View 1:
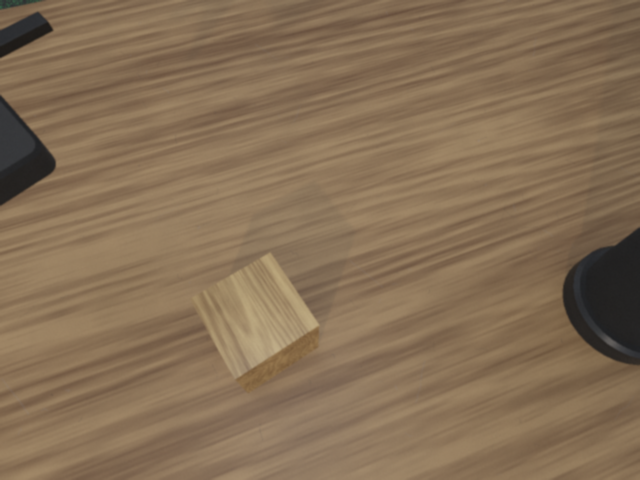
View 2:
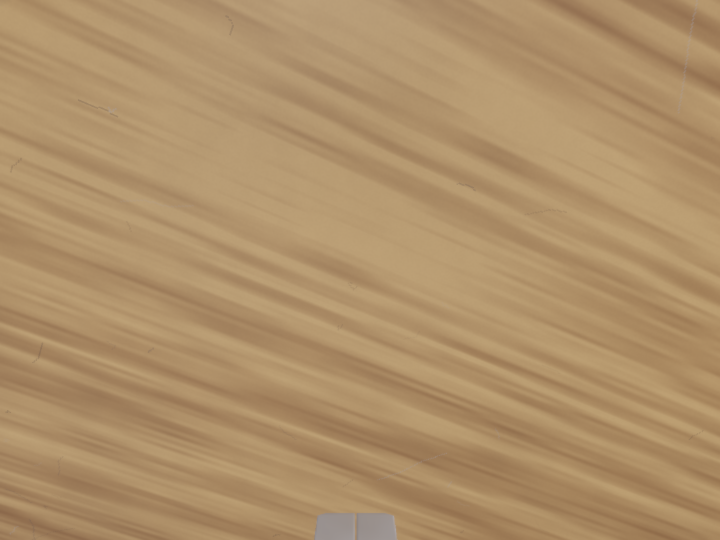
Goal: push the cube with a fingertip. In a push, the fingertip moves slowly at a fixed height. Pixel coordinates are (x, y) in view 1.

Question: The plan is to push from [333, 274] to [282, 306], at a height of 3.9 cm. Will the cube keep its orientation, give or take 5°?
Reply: Yes.

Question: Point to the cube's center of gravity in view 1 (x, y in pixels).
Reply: [258, 324]
